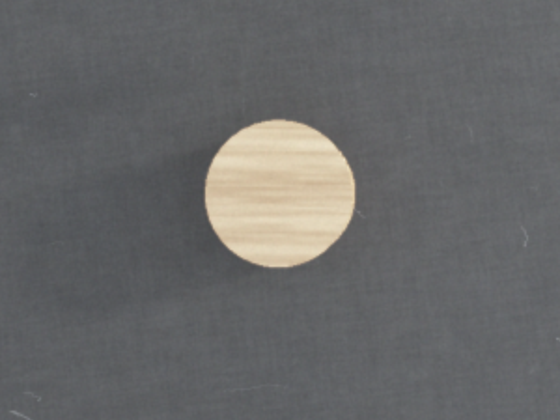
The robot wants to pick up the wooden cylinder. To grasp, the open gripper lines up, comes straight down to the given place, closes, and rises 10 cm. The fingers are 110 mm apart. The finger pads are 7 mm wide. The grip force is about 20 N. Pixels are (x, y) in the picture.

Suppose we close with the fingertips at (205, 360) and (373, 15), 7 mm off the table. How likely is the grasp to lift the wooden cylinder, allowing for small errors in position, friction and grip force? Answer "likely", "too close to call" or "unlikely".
likely
